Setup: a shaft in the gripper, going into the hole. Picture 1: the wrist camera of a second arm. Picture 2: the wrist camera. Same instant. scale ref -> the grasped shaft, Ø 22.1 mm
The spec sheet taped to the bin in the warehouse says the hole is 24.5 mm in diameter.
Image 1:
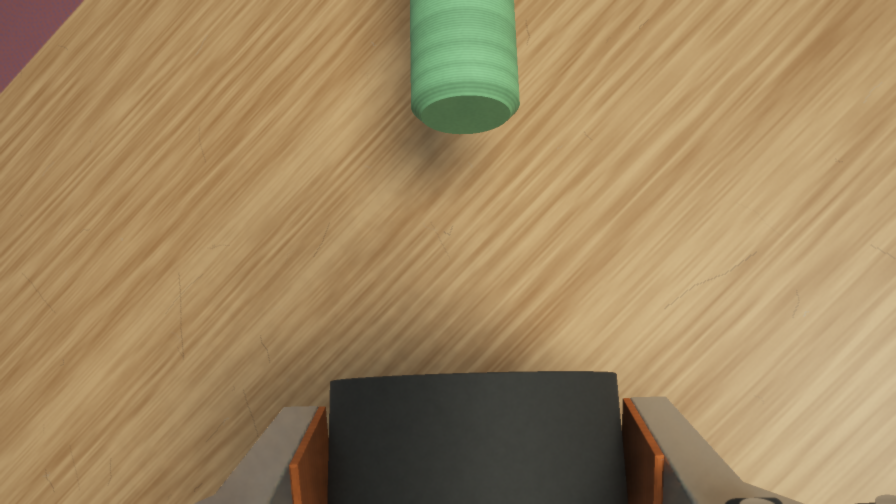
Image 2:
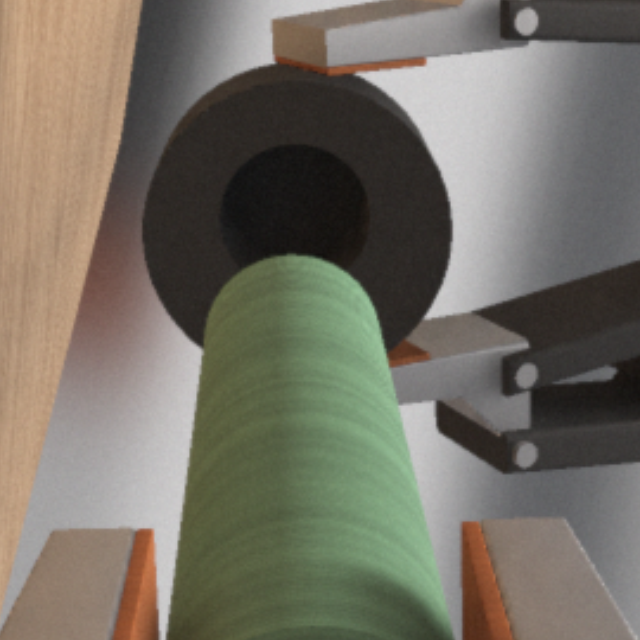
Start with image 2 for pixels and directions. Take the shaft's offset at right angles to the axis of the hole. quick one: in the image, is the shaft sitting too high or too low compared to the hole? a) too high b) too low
b
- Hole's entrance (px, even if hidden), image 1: (487, 377)
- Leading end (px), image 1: (465, 116)
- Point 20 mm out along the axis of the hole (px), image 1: (483, 269)
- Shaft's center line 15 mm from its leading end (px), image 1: (463, 49)
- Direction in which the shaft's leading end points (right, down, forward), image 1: [0.03, 0.97, -0.23]
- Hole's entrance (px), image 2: (294, 218)
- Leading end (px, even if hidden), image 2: (292, 334)
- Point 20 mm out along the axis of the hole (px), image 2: (296, 250)
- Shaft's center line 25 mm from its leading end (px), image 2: (295, 406)
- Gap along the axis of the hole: 51.8 mm
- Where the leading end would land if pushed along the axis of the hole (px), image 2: (289, 232)
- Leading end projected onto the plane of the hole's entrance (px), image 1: (474, 378)
